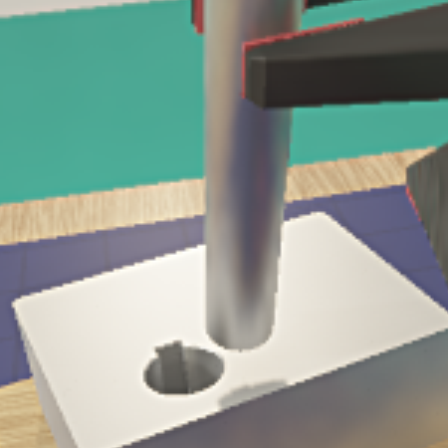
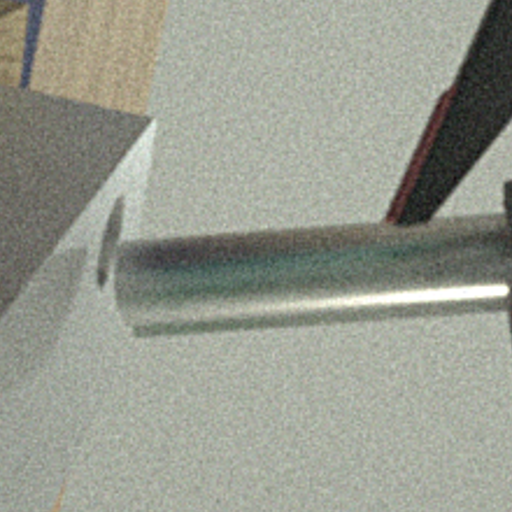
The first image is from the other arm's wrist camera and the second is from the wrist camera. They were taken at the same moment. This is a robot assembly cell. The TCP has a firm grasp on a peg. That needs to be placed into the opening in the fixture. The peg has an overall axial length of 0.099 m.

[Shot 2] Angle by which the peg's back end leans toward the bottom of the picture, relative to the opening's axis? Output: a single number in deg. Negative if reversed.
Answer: -16.0

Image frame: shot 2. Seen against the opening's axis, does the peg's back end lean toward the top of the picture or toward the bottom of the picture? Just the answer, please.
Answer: Up

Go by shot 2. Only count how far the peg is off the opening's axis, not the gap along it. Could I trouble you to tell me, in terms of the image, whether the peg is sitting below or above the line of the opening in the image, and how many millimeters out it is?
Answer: Below, 7 mm

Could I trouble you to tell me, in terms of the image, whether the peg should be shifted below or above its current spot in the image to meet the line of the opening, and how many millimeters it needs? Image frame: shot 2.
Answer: Above, 7 mm

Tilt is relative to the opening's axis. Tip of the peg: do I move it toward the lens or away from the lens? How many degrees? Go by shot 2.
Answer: Toward the lens, 8.5°

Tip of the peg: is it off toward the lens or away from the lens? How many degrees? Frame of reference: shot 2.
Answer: Away from the lens, 8.5°

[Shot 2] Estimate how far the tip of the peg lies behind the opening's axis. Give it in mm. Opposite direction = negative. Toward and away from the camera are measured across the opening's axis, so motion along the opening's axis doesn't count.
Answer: -12
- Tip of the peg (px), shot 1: (239, 324)
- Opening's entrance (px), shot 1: (184, 369)
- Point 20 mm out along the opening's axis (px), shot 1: (172, 294)
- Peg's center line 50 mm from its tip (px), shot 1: (246, 151)
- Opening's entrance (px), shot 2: (111, 240)
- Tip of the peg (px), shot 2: (127, 283)
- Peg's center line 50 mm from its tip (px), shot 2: (400, 263)
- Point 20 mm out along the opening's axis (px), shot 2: (212, 261)
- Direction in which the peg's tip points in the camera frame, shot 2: [-1.00, 0.08, 0.03]
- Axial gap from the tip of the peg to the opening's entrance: 7 mm
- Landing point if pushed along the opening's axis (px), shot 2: (89, 275)
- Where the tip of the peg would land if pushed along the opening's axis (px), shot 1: (242, 349)

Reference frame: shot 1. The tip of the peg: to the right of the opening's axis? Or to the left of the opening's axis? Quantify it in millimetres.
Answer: Right, 14 mm
